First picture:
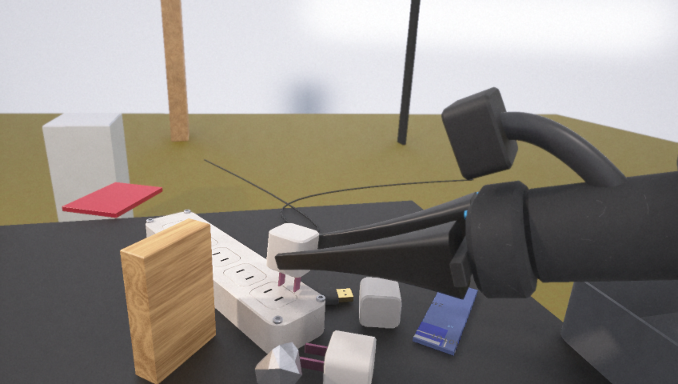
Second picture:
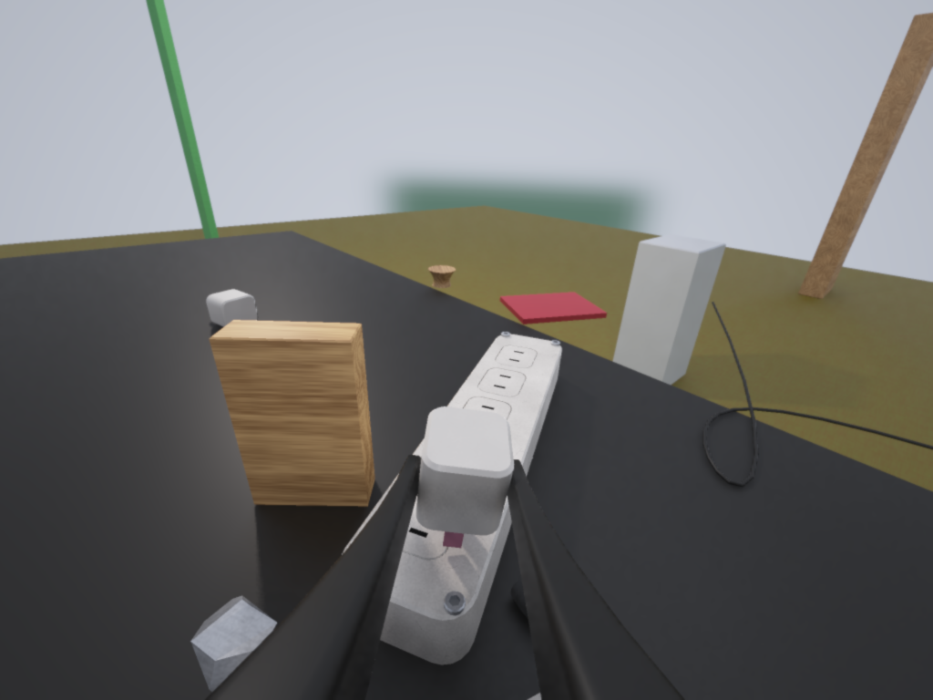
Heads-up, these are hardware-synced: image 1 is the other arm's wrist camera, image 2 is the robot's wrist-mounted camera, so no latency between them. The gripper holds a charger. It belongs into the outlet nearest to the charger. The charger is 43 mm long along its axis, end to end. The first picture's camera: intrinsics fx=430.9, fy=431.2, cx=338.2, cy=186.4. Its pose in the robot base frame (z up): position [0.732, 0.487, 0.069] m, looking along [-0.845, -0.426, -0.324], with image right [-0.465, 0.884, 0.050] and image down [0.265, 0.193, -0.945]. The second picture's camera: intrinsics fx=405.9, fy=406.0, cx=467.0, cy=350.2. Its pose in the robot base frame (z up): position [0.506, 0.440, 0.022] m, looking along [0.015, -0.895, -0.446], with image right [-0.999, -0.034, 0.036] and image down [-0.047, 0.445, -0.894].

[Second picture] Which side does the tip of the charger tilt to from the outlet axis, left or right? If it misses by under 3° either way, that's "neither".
left
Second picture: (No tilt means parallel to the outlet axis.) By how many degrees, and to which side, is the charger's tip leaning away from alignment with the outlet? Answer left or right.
5 degrees, left
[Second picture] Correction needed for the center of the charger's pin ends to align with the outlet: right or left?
left
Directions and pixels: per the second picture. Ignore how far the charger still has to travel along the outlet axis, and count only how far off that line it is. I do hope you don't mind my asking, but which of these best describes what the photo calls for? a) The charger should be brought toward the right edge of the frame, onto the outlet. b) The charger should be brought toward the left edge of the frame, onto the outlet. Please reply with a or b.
b
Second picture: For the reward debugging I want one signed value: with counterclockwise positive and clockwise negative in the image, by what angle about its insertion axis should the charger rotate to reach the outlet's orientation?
-19°
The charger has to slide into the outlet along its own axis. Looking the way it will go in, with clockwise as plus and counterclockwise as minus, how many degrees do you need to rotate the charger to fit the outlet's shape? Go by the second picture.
+19°
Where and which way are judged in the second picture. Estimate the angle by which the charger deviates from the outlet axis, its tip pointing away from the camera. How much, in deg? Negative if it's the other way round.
2
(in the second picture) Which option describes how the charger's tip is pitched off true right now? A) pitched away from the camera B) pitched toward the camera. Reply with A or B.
A
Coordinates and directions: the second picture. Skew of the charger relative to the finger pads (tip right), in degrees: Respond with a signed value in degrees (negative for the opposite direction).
-6
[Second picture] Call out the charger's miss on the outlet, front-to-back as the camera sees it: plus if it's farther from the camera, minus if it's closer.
-6.7 mm
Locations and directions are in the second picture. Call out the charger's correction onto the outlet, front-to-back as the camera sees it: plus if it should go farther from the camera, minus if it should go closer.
+6.7 mm
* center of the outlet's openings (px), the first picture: [273, 294]
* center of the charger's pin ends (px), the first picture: [288, 287]
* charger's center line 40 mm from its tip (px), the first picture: [294, 234]
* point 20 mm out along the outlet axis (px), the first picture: [273, 269]
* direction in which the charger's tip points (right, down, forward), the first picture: [-0.12, 0.96, 0.25]
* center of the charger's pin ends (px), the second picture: [452, 529]
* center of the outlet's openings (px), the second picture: [426, 518]
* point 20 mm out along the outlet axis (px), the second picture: [425, 477]
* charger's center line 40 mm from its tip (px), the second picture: [468, 442]
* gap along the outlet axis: 2.1 mm
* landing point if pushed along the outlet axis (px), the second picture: [452, 533]
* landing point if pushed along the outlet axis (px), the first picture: [288, 290]
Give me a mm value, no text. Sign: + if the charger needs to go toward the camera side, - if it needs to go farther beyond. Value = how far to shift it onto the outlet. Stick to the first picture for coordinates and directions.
5.1
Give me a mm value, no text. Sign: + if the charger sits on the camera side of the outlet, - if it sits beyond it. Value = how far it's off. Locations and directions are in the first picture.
-5.1
